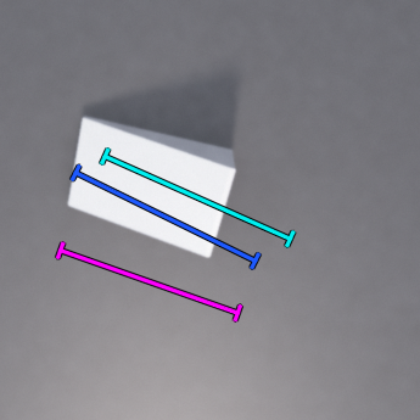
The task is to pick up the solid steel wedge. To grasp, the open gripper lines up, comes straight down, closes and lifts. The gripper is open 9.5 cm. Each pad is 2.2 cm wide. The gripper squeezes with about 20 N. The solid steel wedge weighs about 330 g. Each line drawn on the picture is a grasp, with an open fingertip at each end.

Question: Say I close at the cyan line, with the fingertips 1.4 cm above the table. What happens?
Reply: It slips out of the fingers as they lift.
